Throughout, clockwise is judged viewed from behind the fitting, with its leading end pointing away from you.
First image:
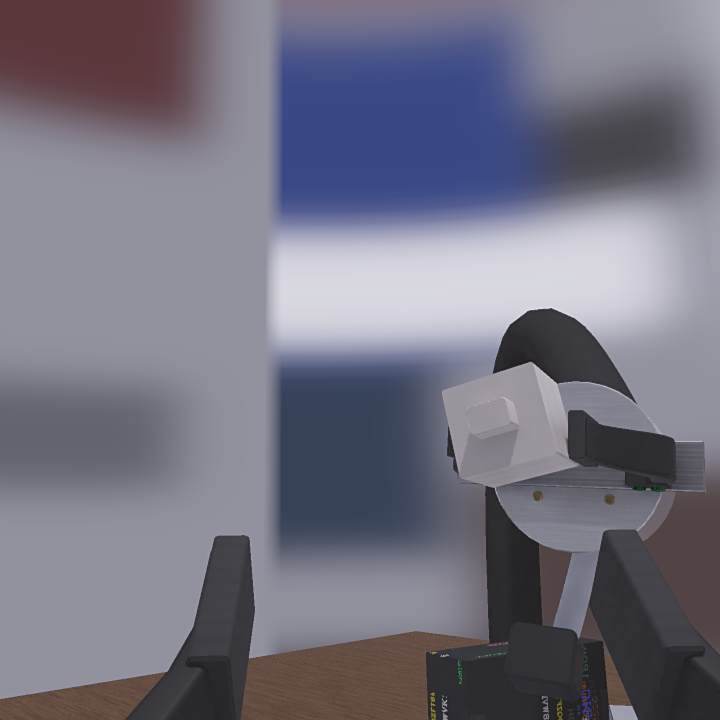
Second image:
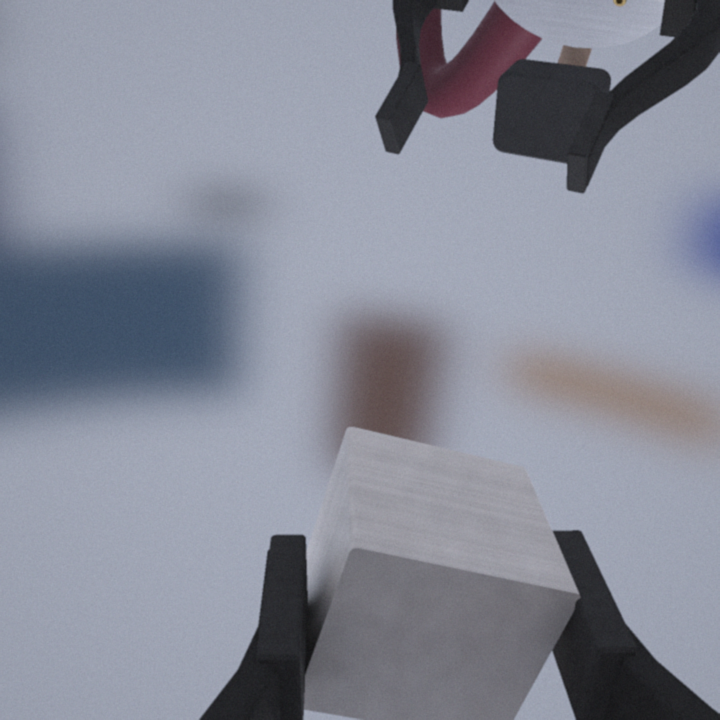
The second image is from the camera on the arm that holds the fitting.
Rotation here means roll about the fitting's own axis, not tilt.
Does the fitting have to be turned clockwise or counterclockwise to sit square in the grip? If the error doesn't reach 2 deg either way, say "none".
Counterclockwise

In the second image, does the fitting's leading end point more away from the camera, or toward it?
Away
